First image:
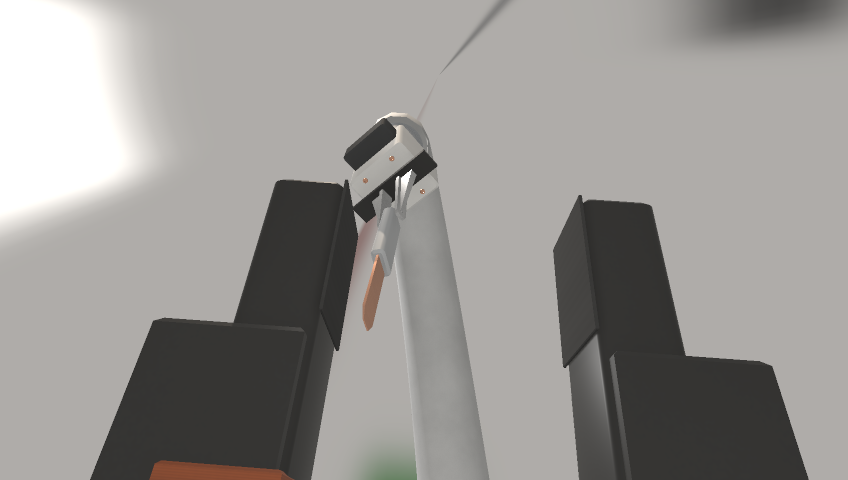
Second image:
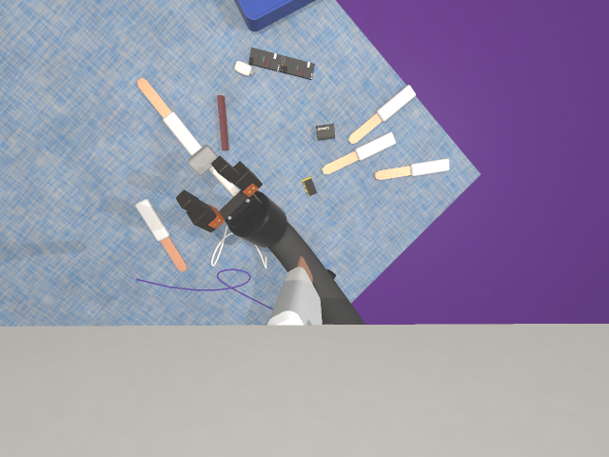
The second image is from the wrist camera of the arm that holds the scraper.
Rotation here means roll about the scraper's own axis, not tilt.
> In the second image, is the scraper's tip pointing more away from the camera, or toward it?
Away
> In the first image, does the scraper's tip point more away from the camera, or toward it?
Toward
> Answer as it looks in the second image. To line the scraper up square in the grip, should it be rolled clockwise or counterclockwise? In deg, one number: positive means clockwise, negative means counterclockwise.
28.0
